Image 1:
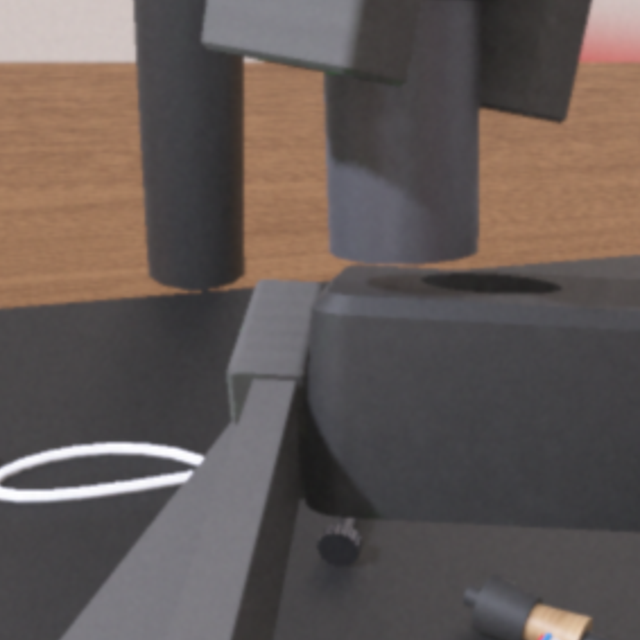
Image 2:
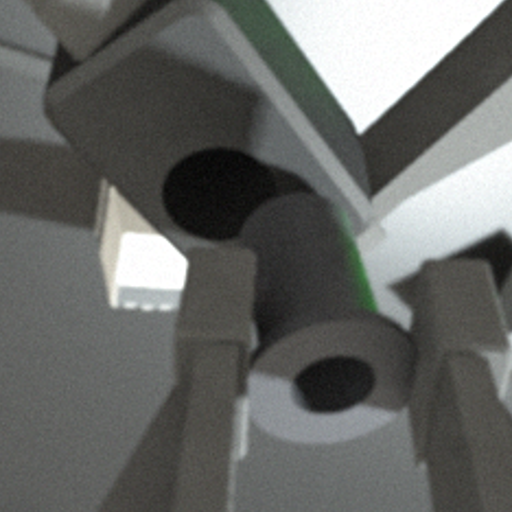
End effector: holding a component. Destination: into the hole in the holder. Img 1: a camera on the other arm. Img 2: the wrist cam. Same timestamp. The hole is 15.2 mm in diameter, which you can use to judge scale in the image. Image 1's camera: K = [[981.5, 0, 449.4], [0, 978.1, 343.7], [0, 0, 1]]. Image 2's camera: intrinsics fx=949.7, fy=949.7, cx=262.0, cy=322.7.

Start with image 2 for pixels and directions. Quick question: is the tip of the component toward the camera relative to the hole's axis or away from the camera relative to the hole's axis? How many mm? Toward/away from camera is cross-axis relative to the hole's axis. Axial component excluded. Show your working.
Image 2: tip at (295, 239), hole at (219, 196)
Image 1: tip at (404, 249), hole at (490, 283)
Let g be the gap along the axis, d the offset away from image 2's camera, and s the offset to the right in image 2
s ≈ 9.6 mm
In image 2 it looks 5.6 mm out along the axis: 0.6 g + 0.8 d - 0.05 s = 5.6
In image 1 it looks 2.8 mm out along the axis: 0.99 g + 0.07 d - 0.12 s = 2.8
Solving: g = 3.6 mm, d = 4.9 mm
Answer: 4.9 mm away

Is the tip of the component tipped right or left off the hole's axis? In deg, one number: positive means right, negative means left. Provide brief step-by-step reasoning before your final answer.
Tip at (295, 239)
20 mm back along its center line: (323, 347)
If it were straight, that would be at (305, 349)
The difference has a component of 17.8 px right
At about 8.64 px/mm, that's 17.8 / 8.64 = 2.1 mm
Its rear end leans asin(2.1 / 20) = 6° that way, so its tip points left
Answer: -6

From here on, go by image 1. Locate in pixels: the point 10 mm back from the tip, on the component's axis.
(402, 148)

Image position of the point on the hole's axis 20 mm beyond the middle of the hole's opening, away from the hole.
(503, 90)

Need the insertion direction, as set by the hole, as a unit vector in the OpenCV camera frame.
[-0.06, 0.98, 0.20]

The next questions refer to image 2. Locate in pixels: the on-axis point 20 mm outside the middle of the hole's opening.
(220, 301)

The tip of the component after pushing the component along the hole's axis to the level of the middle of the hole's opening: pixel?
(293, 221)

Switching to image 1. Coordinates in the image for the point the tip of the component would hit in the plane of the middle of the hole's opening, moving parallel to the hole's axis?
(402, 285)

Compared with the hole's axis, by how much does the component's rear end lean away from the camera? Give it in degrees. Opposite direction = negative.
-5

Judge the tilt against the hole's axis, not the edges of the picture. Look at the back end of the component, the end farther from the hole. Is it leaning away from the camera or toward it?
Toward it

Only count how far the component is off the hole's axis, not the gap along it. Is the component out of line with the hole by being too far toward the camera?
Yes

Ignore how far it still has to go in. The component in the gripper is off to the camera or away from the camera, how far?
To the camera, 5.7 mm.
